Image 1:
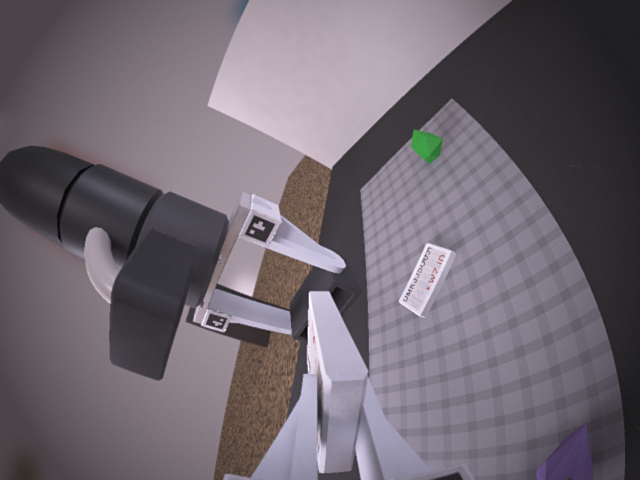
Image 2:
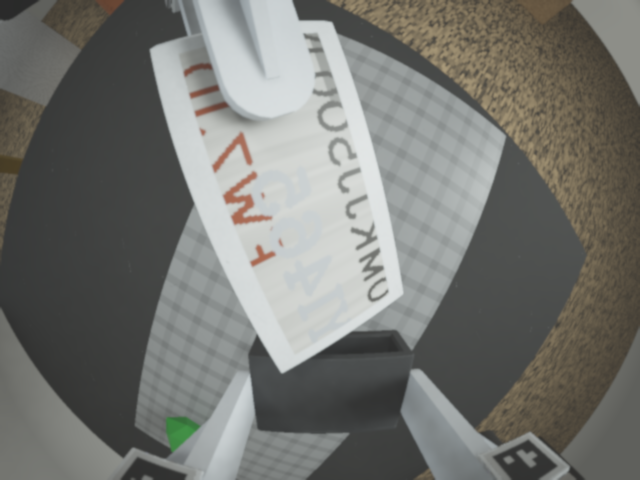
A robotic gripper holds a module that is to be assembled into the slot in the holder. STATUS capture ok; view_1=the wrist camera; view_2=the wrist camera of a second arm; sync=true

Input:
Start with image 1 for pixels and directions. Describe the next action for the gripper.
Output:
Tilt the module's rear end 24 degrees to the far side, pivoting on its tip. Turn it 26 degrees clockwise, as seen from its rear end. Move the module 6.0 mm right and 2.7 mm to the far side. Then guide it straight in.
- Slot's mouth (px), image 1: [325, 317]
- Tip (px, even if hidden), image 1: [317, 326]
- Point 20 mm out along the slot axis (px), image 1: [330, 340]
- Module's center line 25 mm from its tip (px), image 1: [321, 345]
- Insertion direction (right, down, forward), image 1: [-0.14, -0.45, 0.88]
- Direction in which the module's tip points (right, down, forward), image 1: [-0.09, -0.06, 0.99]
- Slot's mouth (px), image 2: [331, 343]
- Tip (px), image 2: [339, 327]
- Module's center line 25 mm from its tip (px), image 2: [316, 259]
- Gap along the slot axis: 9.7 mm
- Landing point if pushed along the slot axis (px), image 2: [338, 352]
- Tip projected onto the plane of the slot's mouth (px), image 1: [315, 316]
